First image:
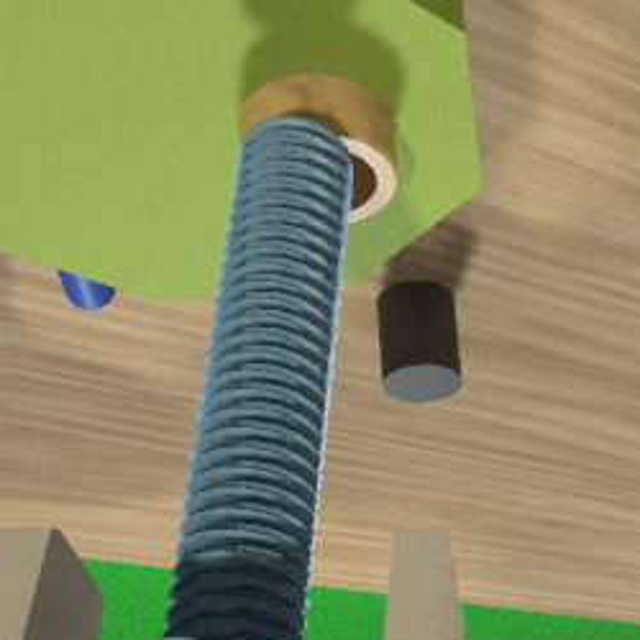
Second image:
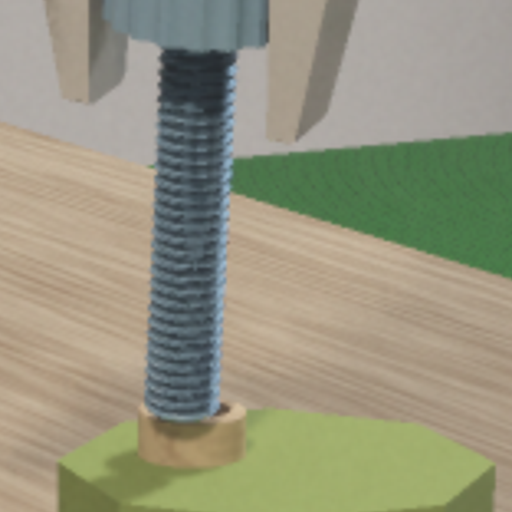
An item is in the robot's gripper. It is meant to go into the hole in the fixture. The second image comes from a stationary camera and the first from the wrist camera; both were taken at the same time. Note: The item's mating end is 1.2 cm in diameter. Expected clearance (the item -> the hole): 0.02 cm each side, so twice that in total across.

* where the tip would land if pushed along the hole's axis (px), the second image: (181, 420)
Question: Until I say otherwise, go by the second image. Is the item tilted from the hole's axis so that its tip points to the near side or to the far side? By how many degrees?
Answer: far side, 11 degrees
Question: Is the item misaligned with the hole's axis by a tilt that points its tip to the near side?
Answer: no
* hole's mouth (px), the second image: (192, 408)
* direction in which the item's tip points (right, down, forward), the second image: [-0.08, 0.89, 0.45]
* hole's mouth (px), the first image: (320, 182)
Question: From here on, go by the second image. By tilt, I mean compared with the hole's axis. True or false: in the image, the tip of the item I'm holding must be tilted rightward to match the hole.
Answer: True
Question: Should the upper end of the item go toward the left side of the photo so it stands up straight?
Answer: Yes
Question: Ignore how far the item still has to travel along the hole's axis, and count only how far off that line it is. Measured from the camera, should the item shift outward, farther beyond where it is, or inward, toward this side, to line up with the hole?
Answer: Outward
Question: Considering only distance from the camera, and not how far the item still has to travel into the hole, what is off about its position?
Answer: It is too close to the camera
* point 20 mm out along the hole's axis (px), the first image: (330, 342)
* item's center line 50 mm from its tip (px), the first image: (243, 575)
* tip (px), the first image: (297, 157)
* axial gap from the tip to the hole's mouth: 2 mm
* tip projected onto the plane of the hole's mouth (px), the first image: (297, 140)
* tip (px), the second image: (181, 406)
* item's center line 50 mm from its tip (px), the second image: (196, 102)
